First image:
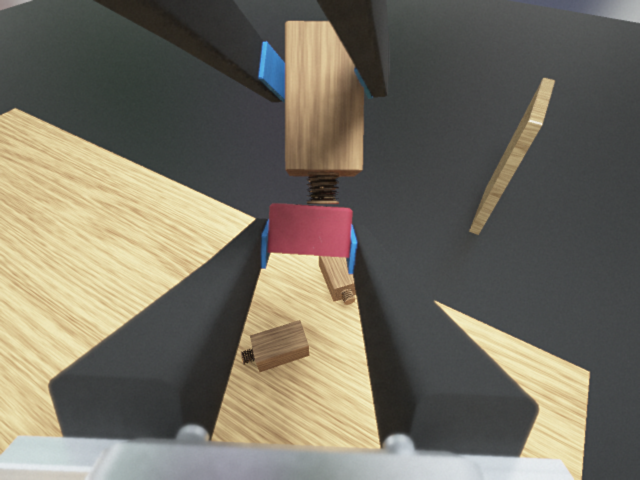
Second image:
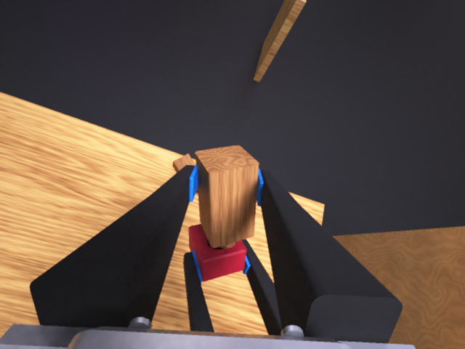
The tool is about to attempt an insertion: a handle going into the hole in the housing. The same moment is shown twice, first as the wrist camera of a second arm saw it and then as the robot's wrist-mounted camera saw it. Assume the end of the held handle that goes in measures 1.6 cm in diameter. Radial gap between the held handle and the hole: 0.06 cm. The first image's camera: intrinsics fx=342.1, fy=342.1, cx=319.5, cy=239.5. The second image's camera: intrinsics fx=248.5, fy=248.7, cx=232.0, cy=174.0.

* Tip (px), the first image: (322, 203)
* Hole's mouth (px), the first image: (309, 205)
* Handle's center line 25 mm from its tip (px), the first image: (323, 150)
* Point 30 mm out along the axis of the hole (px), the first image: (313, 142)
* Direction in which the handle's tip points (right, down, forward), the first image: [-0.01, 1.00, 0.09]
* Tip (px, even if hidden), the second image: (226, 241)
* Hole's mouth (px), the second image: (217, 241)
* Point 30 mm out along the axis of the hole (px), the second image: (219, 211)
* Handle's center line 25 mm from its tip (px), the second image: (226, 216)
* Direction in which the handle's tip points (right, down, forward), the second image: [-0.01, 0.87, 0.49]
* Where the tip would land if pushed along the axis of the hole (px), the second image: (226, 242)
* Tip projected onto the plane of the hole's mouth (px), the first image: (322, 206)

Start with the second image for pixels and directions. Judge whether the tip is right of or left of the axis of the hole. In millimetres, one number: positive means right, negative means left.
6.7

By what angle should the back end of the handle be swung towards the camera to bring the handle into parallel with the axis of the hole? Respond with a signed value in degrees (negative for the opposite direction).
-1

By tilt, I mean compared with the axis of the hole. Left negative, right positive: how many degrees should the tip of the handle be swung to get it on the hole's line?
-3°

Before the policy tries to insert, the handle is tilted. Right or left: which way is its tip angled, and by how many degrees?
Right, 3 degrees
